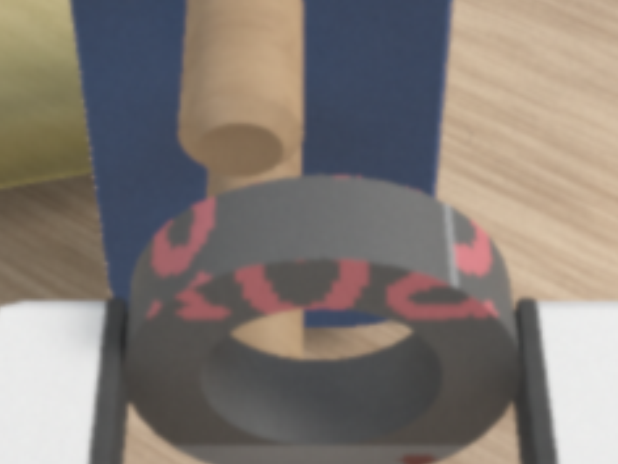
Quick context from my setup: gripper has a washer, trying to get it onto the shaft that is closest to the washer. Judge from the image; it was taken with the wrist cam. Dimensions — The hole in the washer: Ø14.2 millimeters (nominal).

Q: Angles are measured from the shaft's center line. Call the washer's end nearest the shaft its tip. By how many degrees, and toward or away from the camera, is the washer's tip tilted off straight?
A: 1.8 degrees, away from the camera.
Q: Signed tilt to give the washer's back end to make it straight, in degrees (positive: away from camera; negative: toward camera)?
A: +1.8°
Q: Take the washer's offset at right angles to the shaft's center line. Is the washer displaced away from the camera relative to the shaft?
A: No
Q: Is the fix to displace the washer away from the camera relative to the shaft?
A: Yes
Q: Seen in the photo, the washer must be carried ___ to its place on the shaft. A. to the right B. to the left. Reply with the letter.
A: B
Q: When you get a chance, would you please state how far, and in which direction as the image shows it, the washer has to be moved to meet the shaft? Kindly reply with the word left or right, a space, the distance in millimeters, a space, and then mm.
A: left 5.3 mm
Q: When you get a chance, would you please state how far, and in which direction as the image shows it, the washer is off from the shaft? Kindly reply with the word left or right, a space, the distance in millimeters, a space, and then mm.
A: right 5.3 mm
